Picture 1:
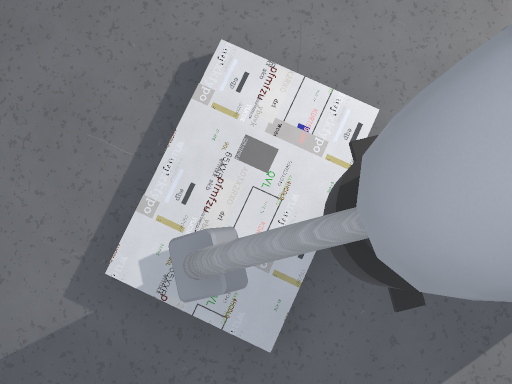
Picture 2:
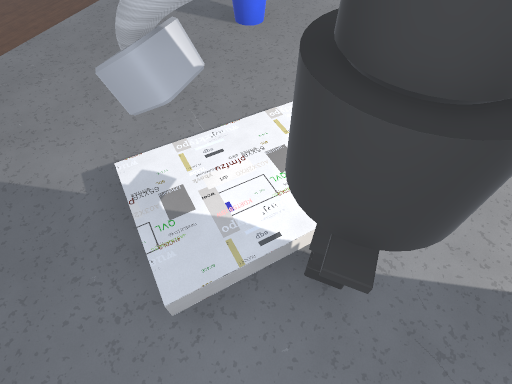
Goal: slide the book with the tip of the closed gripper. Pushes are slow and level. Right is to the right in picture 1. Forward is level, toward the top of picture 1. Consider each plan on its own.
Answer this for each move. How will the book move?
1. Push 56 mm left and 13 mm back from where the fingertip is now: It slides, and turns clockwise by about 20° (seen from above).
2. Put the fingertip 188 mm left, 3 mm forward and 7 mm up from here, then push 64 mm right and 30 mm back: It slides, and turns counterclockwise by about 25° (seen from above).
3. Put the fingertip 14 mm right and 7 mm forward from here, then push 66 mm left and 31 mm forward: It slides, and turns counterclockwise by about 15° (seen from above).
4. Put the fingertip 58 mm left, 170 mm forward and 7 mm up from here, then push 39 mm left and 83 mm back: It slides, and turns counterclockwise by about 15° (seen from above).
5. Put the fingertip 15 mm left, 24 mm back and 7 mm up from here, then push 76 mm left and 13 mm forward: It slides, and turns clockwise by about 30° (seen from above).
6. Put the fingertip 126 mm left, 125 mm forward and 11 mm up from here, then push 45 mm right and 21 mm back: It slides, and turns clockwise by about 20° (seen from above).
